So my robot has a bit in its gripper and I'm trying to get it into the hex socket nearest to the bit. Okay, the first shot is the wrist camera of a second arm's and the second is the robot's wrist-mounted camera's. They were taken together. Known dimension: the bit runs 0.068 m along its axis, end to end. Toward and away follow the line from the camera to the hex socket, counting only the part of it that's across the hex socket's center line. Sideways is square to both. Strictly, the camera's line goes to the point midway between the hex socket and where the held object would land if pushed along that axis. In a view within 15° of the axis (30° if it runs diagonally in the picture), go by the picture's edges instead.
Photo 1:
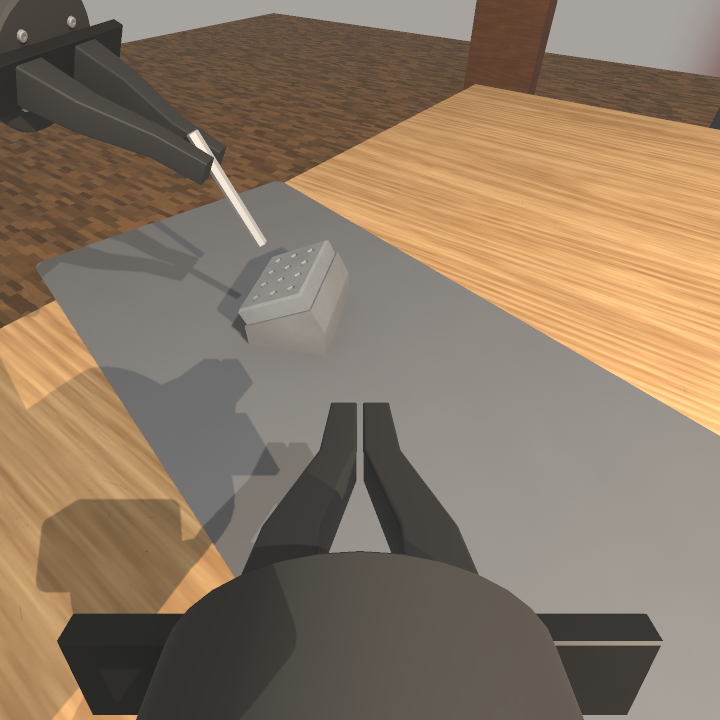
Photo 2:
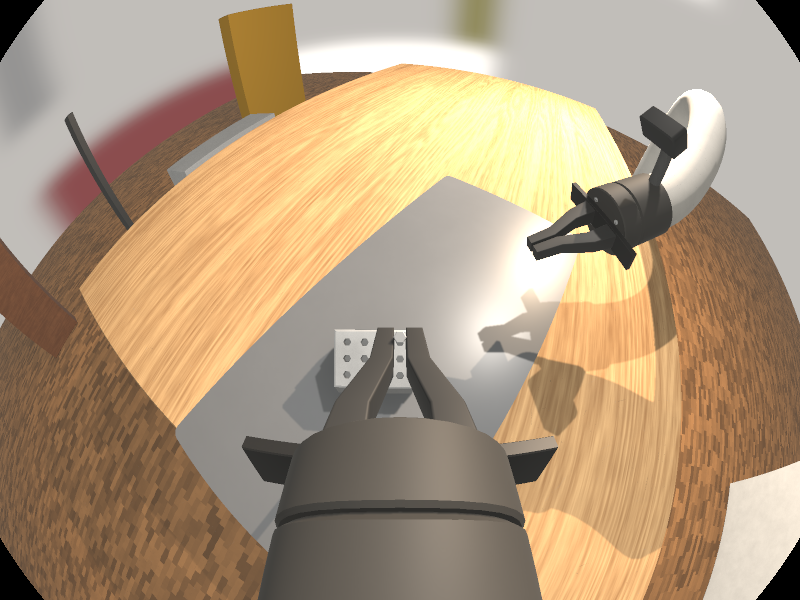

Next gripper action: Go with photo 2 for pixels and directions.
It's lined up and straight, so push it straight in.
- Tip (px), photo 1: x=262, y=244
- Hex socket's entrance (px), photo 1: x=290, y=288
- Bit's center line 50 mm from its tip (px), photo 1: x=213, y=166
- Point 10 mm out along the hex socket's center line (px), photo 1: x=282, y=276
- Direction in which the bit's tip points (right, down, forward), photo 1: [0.41, 0.70, 0.59]
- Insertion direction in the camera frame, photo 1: [0.41, 0.70, 0.59]
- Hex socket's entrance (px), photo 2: x=400, y=342
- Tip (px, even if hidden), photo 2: x=399, y=341
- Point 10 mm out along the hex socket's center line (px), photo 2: x=400, y=342
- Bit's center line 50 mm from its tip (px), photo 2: x=399, y=338
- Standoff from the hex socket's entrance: 34 mm
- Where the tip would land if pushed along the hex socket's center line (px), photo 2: x=399, y=342
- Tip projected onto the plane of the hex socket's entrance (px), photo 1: x=290, y=288

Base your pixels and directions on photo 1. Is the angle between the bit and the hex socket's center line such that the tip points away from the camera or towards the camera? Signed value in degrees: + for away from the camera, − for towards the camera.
0
